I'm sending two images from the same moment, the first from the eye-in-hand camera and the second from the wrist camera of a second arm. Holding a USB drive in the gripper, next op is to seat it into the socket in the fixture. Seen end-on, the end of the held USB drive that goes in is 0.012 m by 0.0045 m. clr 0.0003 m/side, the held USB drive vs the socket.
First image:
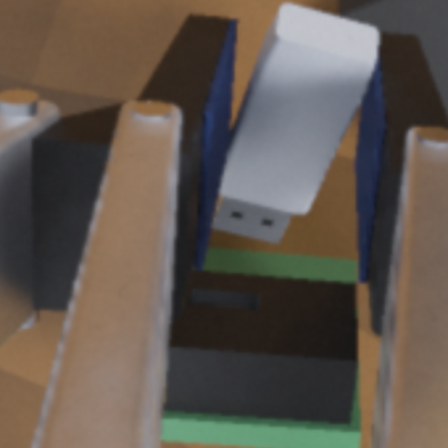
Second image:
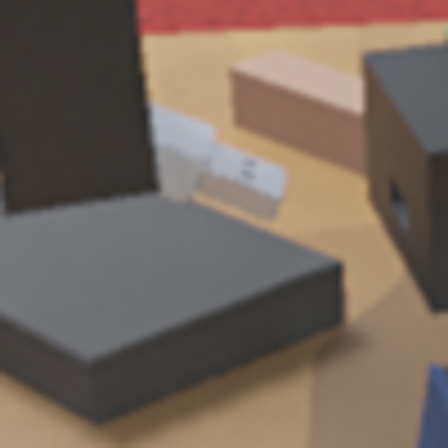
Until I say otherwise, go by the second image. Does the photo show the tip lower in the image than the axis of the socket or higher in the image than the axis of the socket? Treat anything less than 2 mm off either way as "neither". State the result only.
Higher

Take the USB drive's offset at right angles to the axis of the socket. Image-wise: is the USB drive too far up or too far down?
Too far up

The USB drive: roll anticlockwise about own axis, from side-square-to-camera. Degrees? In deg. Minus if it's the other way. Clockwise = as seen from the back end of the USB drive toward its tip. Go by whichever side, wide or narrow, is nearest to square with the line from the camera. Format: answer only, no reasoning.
-19

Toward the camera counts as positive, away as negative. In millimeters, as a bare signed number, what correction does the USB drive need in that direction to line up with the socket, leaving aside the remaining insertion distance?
2.1

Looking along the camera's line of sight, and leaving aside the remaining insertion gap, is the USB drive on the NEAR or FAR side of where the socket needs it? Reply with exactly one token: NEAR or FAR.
FAR
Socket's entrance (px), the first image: [224, 299]
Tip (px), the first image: [246, 225]
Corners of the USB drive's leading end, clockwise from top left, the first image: [215, 206], [281, 223], [278, 244], [210, 228]
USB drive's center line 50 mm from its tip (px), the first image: [326, 37]
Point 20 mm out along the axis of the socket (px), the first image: [230, 202]
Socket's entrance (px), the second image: [398, 202]
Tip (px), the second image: [279, 196]
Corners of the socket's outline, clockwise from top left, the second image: [388, 170], [407, 201], [408, 235], [389, 203]
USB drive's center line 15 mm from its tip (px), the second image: [183, 158]
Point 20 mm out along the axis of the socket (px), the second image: [262, 219]
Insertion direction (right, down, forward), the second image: [0.99, -0.13, 0.07]
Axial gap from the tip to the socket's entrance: 16.7 mm
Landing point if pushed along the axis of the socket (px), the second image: [393, 182]
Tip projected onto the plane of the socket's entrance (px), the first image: [240, 306]

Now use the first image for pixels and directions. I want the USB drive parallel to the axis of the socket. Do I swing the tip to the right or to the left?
Right

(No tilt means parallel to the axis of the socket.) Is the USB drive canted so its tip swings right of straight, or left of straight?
Left
